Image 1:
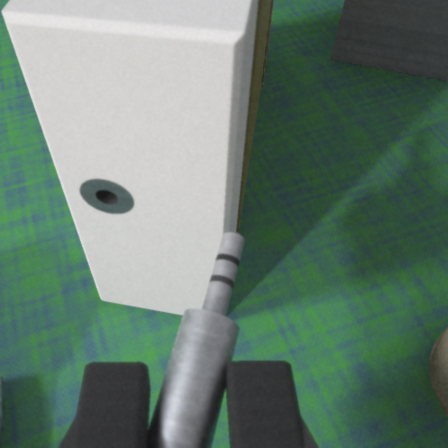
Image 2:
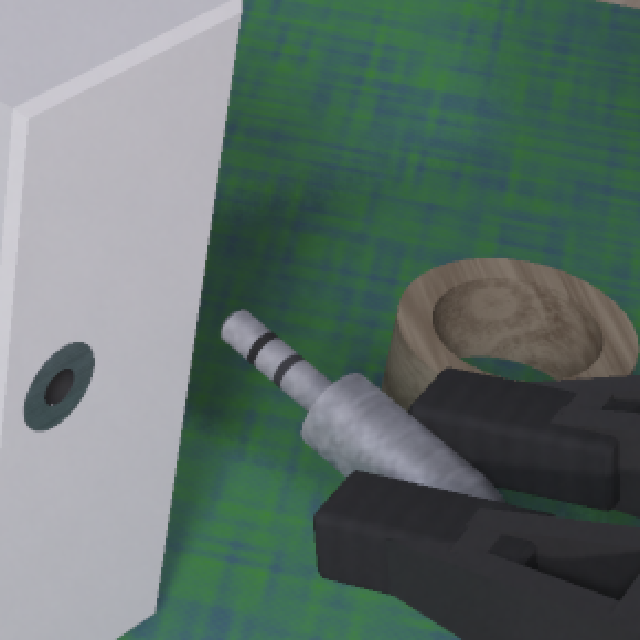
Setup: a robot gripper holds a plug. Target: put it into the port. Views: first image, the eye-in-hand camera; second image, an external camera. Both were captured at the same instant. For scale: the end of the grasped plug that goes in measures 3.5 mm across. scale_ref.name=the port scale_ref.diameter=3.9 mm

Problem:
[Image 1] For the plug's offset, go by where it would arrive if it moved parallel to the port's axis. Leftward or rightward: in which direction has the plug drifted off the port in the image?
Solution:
Rightward
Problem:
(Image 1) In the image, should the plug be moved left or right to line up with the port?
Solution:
Left
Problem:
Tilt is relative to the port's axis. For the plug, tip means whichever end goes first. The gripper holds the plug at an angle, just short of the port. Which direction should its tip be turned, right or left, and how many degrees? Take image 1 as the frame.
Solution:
Left, 4 degrees
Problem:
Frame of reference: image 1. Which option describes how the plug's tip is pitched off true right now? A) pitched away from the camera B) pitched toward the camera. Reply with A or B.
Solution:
B
